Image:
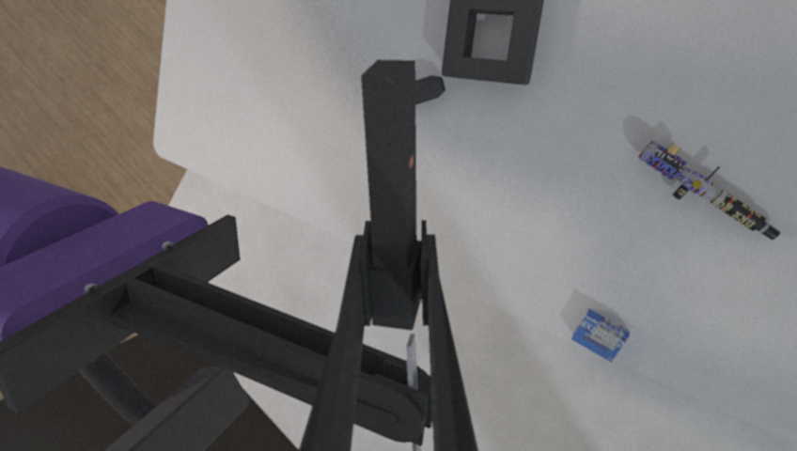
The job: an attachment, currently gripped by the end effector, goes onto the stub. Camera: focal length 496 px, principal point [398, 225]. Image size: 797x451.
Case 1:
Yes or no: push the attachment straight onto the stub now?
No. Swing the attachment's rear end 4.4 degrees to the far side, pivoting on its leading end. Shift the attachment 3.1 mm right and 1.5 mm to the near side. Then slide it straight on.
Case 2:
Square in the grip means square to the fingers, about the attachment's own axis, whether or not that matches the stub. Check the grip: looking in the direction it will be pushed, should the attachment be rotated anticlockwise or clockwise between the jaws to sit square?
It should be rotated anticlockwise between the jaws.
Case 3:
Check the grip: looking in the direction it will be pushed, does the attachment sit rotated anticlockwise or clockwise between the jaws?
It sits rotated clockwise between the jaws.
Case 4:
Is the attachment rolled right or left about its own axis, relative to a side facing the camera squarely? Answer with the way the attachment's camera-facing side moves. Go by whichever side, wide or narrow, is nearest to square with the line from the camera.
left
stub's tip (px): [410, 339]
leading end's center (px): [398, 309]
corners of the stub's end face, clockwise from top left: [410, 333], [415, 333], [411, 346], [406, 346]
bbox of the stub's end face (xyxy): [406, 333, 415, 346]
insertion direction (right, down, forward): [0.05, 0.89, 0.45]
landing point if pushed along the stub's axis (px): [399, 337]
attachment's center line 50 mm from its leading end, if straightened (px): [386, 137]
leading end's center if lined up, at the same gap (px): [409, 312]
